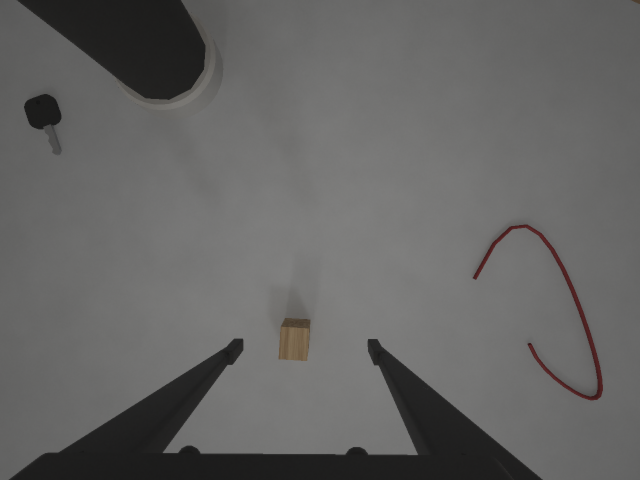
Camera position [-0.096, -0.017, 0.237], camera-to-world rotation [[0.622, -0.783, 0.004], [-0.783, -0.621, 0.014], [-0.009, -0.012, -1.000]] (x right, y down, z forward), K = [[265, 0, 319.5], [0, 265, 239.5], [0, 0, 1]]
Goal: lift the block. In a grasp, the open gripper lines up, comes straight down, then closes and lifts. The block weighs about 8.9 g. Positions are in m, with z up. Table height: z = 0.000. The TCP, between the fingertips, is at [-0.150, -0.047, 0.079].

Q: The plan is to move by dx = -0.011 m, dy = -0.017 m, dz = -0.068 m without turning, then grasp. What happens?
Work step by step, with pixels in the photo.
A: Open fingertips: [275, 336] and [362, 336]
Their height above the table: 0.010 m
Way in: clear.
The fingers overlap it by 0.015 m from their tips.
Width at the pads: 0.022 m
Once gripped, the pads press on it head-on.
Weight: about 8.9 g
Center of mass: [295, 338], 0.001 m horizontally from the middle of where it's gripped
The pads can hold that.
Answer: It's held firmly, and lifts cleanly.

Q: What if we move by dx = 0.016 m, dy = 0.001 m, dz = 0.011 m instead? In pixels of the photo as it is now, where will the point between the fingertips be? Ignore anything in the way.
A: [319, 328]

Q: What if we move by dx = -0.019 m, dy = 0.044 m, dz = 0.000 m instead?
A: [227, 323]
